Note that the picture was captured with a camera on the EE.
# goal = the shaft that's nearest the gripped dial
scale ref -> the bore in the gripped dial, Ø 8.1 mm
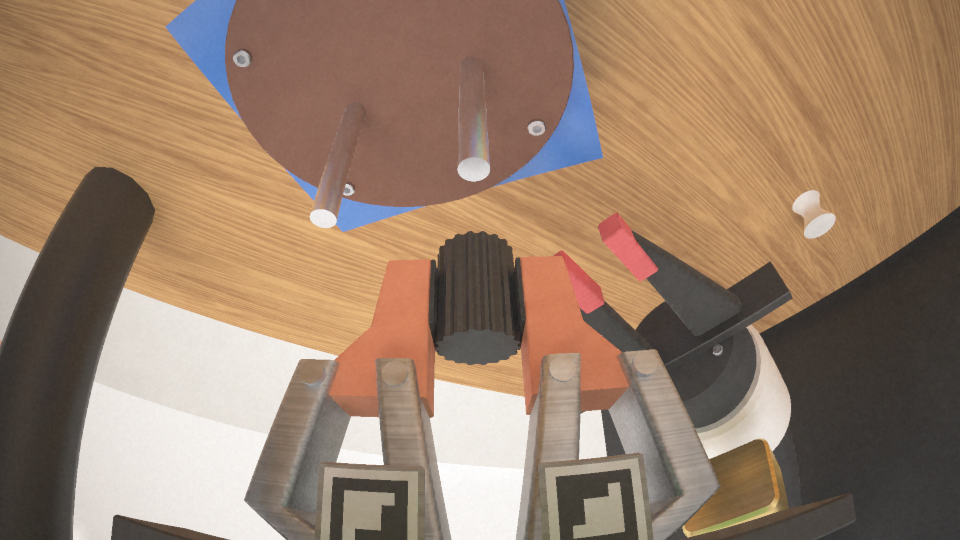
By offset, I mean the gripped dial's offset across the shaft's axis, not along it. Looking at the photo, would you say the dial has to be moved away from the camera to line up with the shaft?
No
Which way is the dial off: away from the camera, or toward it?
away
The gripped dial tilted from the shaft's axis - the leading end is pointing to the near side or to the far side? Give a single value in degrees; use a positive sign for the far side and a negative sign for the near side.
0
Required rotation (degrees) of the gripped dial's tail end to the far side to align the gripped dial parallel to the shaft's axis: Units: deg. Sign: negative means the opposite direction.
0
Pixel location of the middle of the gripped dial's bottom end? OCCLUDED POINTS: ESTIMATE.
x=475, y=255
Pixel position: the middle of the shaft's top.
x=473, y=169
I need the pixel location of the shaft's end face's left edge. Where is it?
x=457, y=170
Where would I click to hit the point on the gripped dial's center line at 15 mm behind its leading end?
x=477, y=313
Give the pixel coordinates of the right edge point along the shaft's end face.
x=490, y=169
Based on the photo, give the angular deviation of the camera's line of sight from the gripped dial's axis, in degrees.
53
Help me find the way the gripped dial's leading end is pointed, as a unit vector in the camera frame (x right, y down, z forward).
[-0.03, -0.82, 0.58]
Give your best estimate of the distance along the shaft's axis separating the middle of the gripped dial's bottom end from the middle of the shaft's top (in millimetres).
19
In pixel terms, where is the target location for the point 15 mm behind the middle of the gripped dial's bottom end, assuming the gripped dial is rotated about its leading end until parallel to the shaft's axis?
x=477, y=313
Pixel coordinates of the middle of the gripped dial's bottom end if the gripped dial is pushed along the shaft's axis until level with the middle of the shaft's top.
x=474, y=195
